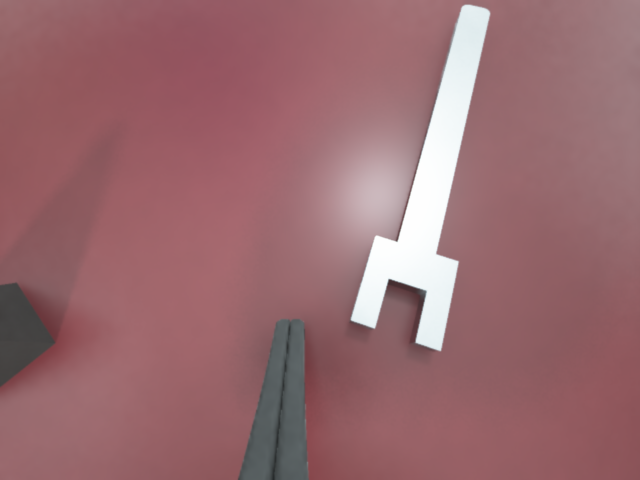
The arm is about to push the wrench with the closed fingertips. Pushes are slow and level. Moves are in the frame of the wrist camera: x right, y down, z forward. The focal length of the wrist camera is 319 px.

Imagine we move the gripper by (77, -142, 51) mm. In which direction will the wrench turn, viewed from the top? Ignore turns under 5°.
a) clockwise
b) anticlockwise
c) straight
c
